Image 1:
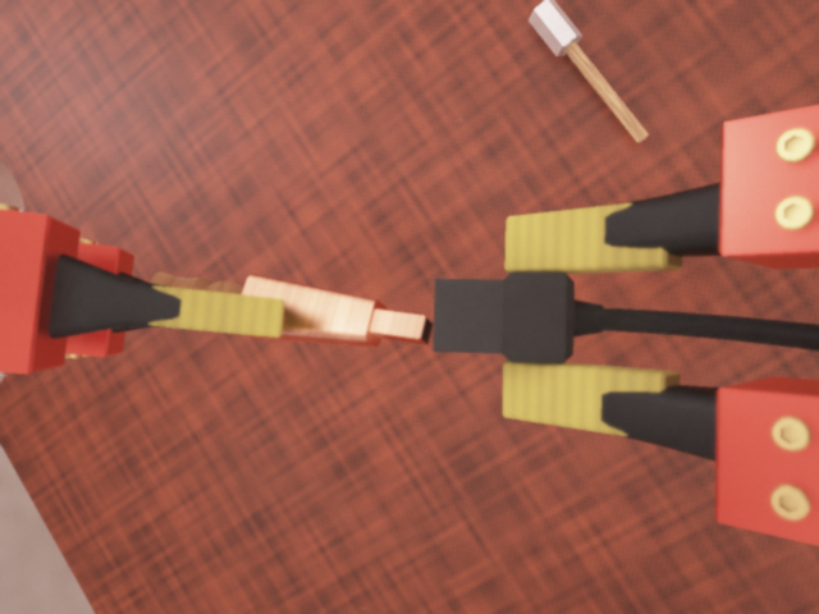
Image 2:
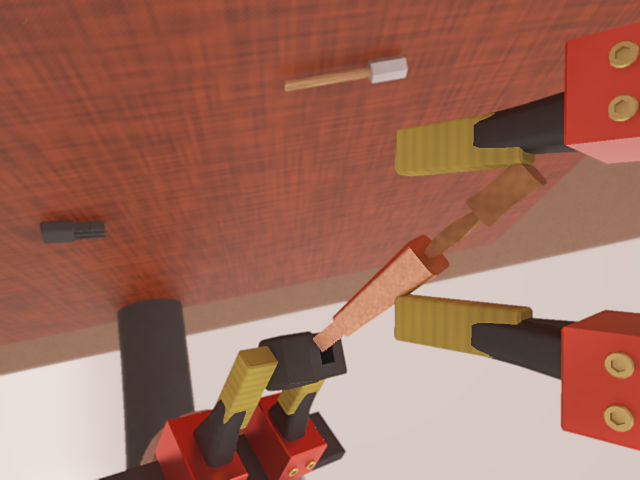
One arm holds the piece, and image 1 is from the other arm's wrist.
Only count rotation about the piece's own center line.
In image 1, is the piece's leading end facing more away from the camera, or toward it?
toward
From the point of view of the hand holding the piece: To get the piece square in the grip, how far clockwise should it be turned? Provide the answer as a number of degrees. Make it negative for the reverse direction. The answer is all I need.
+12.9
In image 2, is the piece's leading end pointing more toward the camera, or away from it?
away
